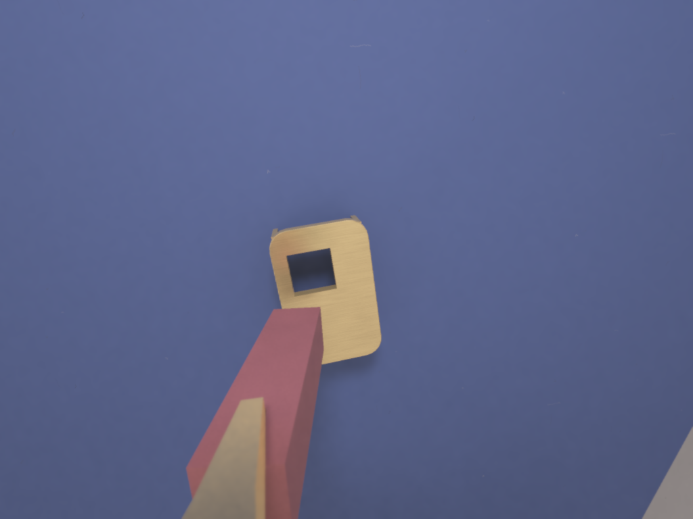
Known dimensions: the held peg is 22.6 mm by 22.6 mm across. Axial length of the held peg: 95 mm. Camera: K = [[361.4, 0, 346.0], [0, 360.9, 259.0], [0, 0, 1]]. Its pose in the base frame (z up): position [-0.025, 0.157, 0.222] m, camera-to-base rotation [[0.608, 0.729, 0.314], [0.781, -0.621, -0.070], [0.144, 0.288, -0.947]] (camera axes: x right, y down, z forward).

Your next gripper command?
Tilt the held peg's tail end 9° right and 3° away from the camera, pivoting on its tip. Turn it 5° counterclockwise, as seen from its tail end. Move the held peg 9.6 mm right and 17.6 mm towards the camera. Then push it straight in.

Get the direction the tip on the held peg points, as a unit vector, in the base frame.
[0.13, 0.10, -0.99]

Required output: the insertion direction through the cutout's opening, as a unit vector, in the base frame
[0.00, 0.00, -1.00]

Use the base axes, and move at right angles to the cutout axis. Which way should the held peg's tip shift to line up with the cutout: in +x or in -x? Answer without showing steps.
-x

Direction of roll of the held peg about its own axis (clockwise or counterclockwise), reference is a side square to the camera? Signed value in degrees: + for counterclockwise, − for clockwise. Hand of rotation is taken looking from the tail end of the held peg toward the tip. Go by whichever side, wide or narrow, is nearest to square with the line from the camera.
22

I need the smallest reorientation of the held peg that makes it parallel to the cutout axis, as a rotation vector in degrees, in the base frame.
[-6, 8, 0]
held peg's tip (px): (299, 329)
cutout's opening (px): (312, 272)
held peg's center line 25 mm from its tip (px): (290, 355)
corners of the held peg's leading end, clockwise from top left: (273, 309), (320, 306), (323, 349), (278, 351)
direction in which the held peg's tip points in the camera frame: [0.01, -0.25, 0.97]
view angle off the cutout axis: 19°
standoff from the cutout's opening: 32.4 mm
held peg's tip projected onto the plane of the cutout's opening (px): (298, 302)
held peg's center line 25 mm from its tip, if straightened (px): (300, 357)
